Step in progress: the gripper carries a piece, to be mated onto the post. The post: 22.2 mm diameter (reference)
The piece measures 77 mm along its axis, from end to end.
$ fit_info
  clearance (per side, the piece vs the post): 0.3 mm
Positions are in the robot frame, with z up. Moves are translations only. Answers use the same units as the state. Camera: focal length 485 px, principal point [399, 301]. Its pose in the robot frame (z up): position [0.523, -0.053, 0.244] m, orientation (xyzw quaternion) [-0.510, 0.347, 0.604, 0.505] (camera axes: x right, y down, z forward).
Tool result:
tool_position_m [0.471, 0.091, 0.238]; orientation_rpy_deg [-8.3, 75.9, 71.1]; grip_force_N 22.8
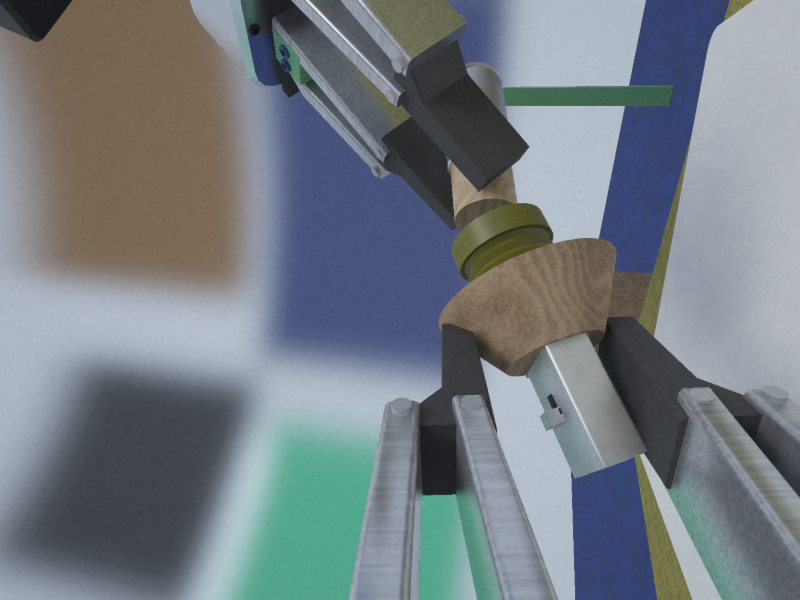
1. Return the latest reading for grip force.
22.8 N
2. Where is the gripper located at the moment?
[0.471, 0.091, 0.238]
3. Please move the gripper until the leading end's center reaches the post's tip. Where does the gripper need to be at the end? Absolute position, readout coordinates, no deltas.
[0.475, 0.100, 0.242]
